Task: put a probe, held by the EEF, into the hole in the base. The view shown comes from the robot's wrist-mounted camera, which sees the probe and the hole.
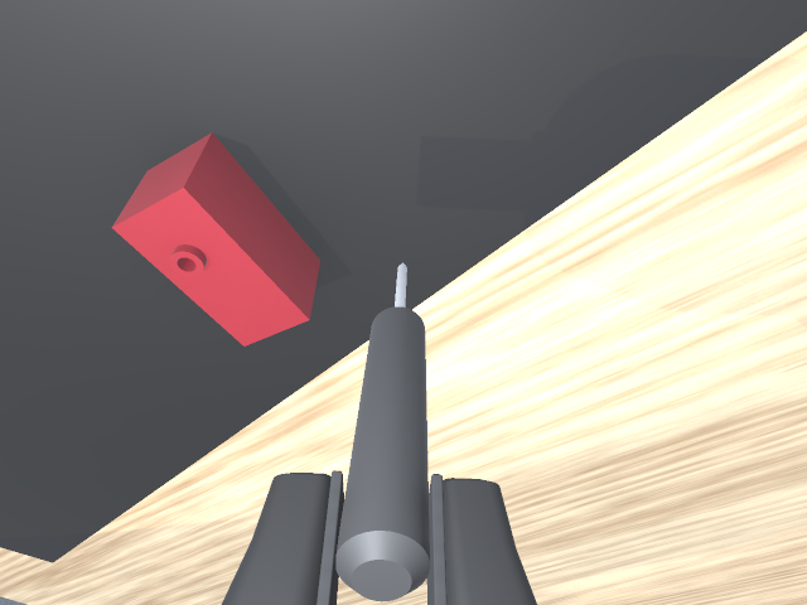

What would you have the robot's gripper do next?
Tilt the probe's tail end 6° to the right and 17° away from the viewer, pivoting on its leading end. Move the probe 54 mm to the left and 25 mm away from the viewer. Then push it straight in.
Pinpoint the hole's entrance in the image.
[186, 264]
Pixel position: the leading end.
[402, 263]
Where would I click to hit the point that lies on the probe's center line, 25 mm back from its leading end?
[399, 307]
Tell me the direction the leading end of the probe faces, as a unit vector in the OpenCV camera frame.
[0.03, -0.44, 0.90]
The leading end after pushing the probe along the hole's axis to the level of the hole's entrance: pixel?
[403, 245]
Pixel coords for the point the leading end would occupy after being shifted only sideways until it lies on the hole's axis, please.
[178, 283]
